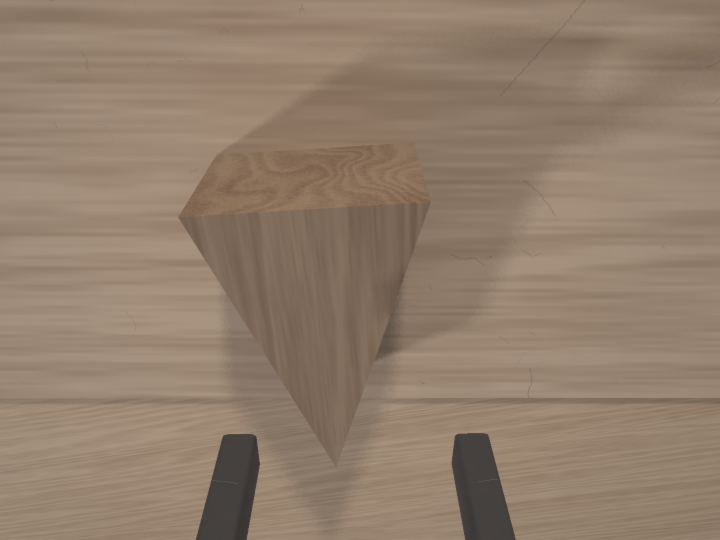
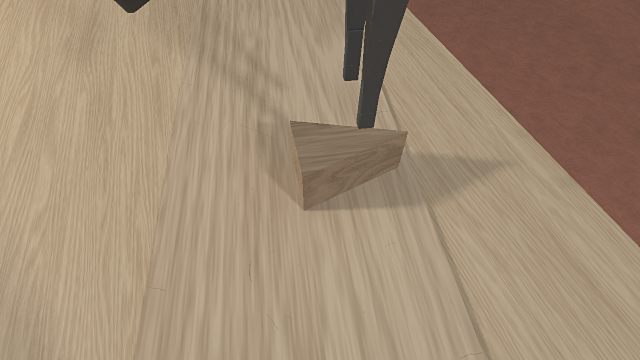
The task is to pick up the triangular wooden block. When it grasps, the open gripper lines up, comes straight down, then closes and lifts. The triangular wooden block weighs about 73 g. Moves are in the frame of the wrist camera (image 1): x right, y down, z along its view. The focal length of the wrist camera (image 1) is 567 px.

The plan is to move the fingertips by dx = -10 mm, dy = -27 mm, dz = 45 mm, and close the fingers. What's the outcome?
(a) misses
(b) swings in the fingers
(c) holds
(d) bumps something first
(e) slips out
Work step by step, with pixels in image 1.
Open fingertips: [252, 317] and [397, 317]
Their height above the table: 22 mm
Way in: clear.
The fingers overlap it by 22 mm from their tips.
Width at the pads: 31 mm
Once gripped, the pads press on it about 20° from head-on.
Weight: about 73 g
Center of mass: [320, 270], 17 mm horizontally from the middle of where it's gripped
The pads can hold that.
Answer: c

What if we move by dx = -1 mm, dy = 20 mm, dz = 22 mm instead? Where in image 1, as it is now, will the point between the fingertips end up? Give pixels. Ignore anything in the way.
[354, 496]

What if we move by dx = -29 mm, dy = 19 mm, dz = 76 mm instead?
[279, 436]
